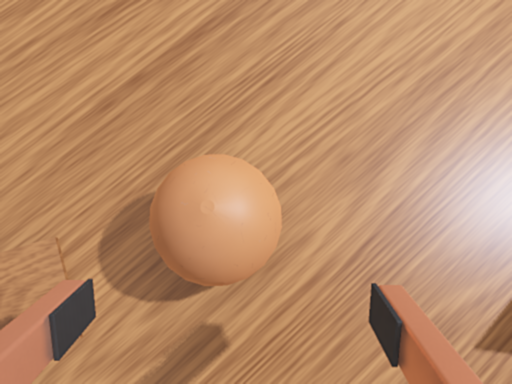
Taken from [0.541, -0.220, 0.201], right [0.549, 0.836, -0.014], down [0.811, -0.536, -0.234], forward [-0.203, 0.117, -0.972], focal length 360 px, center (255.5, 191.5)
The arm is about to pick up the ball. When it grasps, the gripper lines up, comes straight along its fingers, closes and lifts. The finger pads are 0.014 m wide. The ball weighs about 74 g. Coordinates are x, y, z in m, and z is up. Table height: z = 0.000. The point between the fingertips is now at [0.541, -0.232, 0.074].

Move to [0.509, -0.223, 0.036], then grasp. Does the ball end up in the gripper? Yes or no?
Yes
